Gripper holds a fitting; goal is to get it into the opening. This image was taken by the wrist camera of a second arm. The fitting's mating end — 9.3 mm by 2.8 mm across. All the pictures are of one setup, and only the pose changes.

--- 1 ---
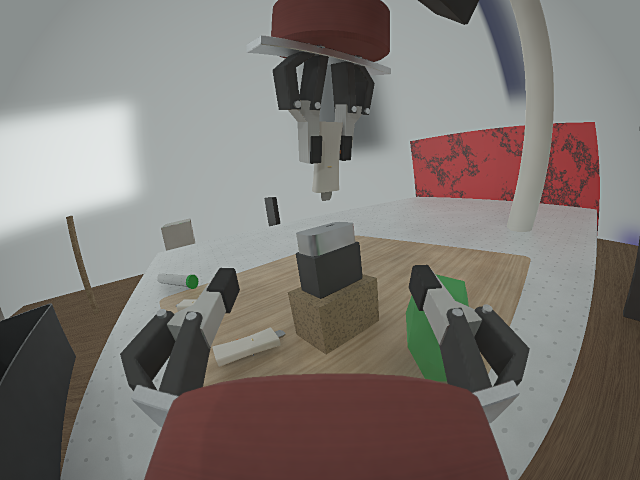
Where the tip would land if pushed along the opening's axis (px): (328, 225)

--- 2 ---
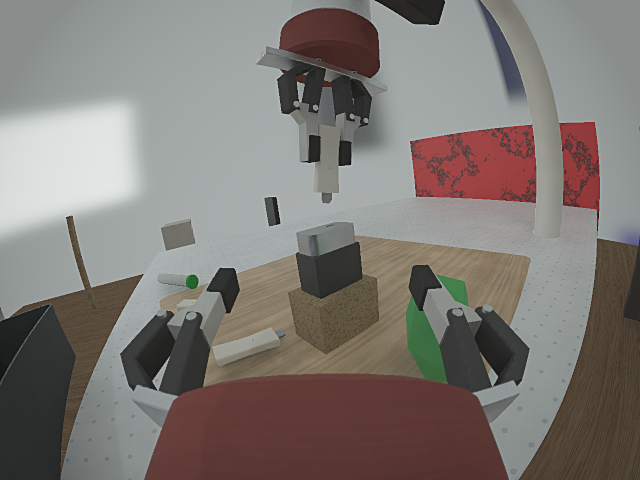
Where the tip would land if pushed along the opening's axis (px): (328, 225)

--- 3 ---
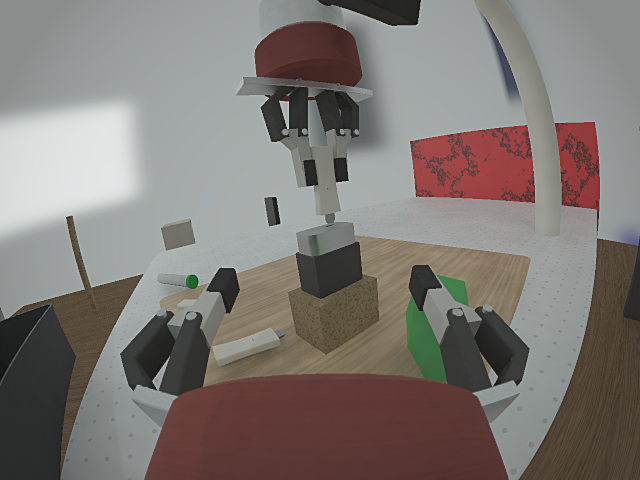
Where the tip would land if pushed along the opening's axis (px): (330, 225)

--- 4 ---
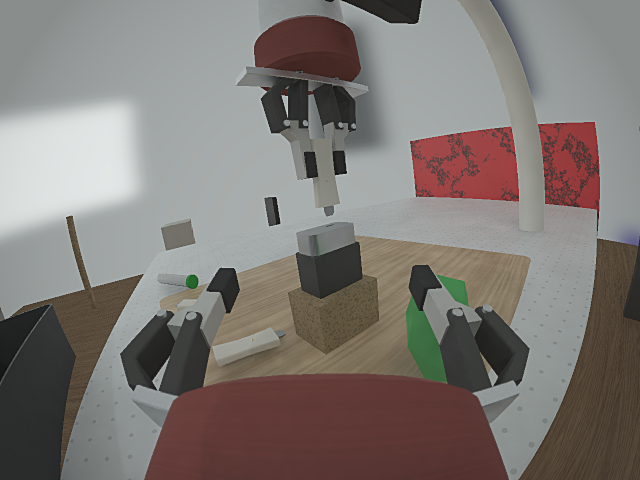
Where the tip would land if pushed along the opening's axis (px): (330, 225)

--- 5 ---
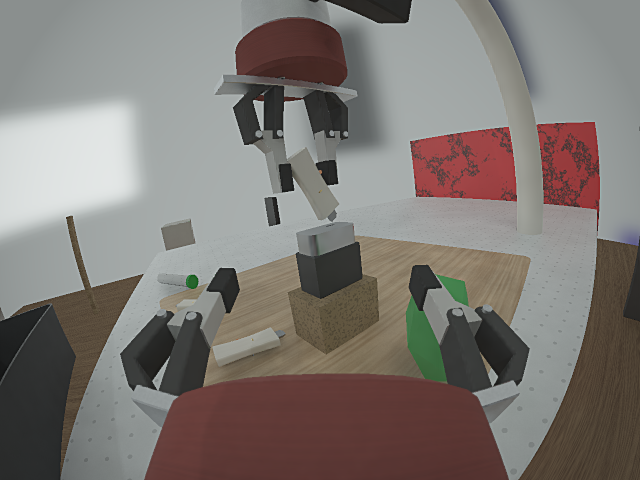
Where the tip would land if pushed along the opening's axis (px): (334, 224)

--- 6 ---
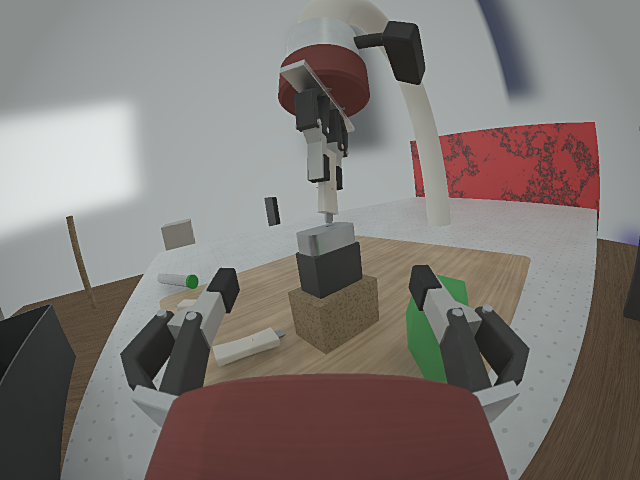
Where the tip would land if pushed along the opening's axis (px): (328, 226)
